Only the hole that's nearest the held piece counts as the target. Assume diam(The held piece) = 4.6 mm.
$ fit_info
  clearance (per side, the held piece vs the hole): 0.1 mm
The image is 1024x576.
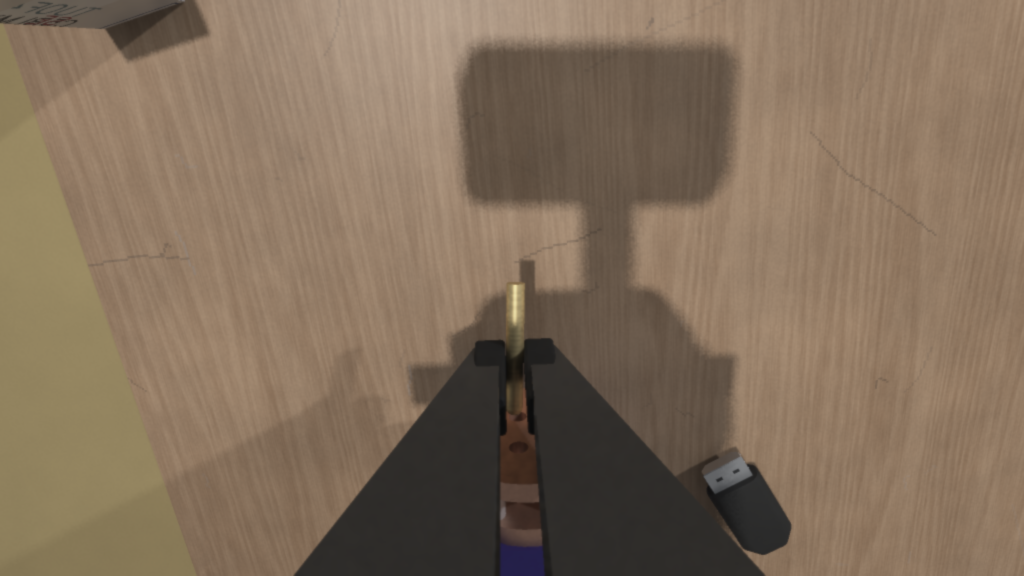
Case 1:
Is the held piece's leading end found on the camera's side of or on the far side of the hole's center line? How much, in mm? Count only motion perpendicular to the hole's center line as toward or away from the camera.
Camera's side, 1.4 mm
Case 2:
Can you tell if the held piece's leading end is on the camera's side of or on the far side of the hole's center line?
Camera's side
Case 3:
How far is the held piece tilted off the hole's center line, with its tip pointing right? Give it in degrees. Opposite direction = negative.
-3
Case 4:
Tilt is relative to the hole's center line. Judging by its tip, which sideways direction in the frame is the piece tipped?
Left
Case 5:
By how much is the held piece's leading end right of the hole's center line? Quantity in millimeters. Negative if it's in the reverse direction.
-0.9
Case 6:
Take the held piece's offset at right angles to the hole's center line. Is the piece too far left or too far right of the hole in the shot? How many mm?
Left, 0.9 mm
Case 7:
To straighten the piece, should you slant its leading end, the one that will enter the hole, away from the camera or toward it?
away
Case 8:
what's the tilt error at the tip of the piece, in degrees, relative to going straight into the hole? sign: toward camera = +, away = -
+11°
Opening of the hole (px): [517, 416]
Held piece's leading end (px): [514, 414]
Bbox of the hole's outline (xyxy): [508, 411, 526, 421]
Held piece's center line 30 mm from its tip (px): [515, 300]
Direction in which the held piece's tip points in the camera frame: [-0.01, 0.98, 0.17]
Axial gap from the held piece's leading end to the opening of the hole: 1.5 mm
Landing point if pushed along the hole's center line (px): [514, 419]
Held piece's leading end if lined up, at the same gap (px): [517, 411]
